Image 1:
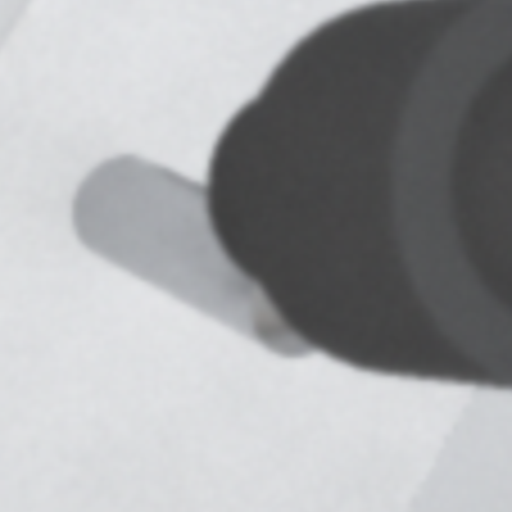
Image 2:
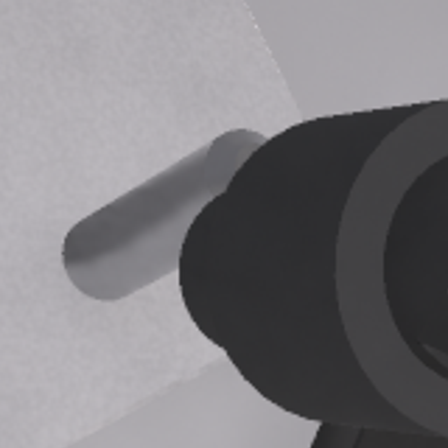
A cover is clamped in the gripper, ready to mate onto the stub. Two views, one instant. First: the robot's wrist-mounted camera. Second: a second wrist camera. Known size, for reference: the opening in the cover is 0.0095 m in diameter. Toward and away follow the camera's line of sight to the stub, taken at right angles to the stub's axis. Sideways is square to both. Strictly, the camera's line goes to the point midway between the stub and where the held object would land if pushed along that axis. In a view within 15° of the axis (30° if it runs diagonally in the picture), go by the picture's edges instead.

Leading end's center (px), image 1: (304, 188)
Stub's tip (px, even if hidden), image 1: (318, 306)
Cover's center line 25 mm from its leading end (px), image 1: (477, 185)
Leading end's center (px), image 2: (258, 270)
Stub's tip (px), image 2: (259, 169)
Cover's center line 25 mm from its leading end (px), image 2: (403, 268)
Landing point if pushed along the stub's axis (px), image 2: (244, 277)
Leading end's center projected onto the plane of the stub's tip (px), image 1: (285, 180)
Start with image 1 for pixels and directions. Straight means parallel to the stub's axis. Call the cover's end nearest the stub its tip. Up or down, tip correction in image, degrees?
Up 10.3°
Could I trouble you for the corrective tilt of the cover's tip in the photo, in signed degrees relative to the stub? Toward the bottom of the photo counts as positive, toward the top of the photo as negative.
-10.3°
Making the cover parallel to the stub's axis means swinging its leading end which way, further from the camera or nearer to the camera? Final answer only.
Nearer
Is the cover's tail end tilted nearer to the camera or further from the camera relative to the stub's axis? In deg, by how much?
Nearer, 10.7 degrees
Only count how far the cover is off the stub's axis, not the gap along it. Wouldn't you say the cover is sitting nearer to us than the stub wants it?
Yes
